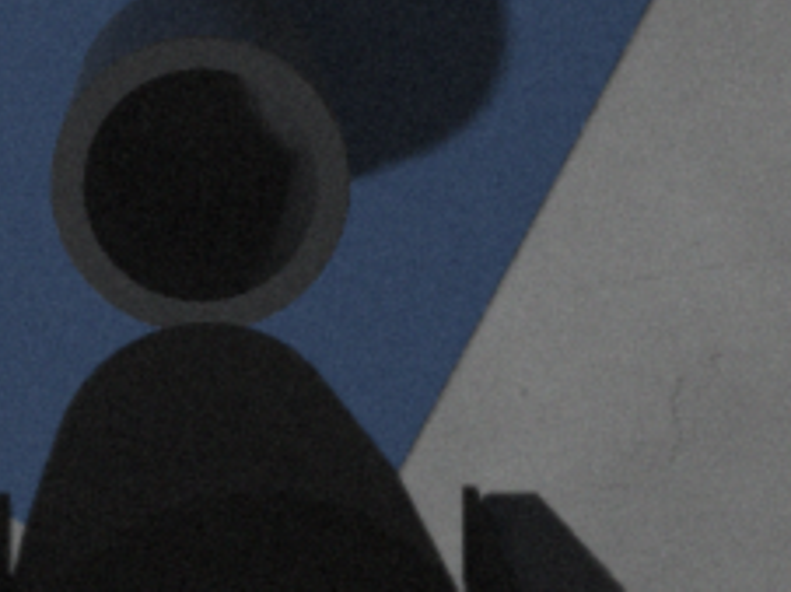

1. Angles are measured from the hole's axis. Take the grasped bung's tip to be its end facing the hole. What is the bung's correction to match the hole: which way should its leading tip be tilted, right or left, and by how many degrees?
Right, 4.7 degrees
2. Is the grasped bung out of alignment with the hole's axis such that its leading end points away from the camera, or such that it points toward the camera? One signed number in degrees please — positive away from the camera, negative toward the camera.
-2.7
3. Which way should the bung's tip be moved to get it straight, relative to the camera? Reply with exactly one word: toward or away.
away
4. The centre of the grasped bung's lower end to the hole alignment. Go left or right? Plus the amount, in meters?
0.0000 m
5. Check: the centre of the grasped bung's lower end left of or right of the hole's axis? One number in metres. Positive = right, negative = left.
0.0000
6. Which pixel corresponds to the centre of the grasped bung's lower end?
(201, 468)
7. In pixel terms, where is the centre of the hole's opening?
(200, 185)
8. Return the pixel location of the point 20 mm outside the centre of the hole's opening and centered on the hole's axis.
(200, 228)
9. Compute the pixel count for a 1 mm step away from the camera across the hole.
7.0
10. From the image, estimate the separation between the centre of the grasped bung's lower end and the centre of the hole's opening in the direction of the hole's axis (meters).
0.0896 m
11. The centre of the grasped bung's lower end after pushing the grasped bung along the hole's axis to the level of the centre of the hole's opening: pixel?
(200, 185)
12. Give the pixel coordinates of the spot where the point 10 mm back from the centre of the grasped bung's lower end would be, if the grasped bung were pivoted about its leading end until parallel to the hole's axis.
(202, 521)
